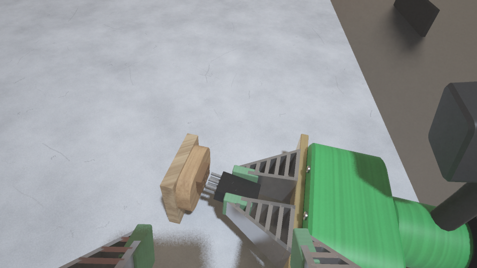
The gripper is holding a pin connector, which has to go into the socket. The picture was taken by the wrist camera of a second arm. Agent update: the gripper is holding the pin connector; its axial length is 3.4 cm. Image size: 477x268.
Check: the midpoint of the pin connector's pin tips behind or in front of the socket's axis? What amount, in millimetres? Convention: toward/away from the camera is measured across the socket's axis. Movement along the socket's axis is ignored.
Can't tell exactly from this view: probably between 10.0 mm in front and 4.0 mm behind. A closer look or another angle would help.
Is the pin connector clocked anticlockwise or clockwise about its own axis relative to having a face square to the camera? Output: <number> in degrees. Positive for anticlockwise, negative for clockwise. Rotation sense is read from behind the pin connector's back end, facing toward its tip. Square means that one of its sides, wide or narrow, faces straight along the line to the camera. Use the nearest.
-33
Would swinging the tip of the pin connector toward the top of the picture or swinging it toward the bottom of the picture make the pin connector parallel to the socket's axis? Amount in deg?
Down, 7 degrees
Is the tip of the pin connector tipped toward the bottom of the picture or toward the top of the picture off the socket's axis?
Up
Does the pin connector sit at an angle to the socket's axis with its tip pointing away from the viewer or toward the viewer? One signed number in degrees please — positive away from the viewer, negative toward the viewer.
-7
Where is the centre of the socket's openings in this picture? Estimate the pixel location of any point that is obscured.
(205, 177)
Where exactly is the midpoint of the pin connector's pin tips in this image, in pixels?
(208, 181)
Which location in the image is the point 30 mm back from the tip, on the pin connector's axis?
(250, 196)
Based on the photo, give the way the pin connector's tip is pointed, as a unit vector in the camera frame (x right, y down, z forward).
[-0.94, -0.33, 0.03]
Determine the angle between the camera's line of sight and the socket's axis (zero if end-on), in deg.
78 degrees
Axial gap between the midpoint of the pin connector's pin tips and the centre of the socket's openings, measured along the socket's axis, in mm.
2.8 mm
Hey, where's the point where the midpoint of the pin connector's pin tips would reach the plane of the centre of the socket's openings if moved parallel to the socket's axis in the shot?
(204, 180)
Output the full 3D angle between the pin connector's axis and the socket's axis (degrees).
10 degrees
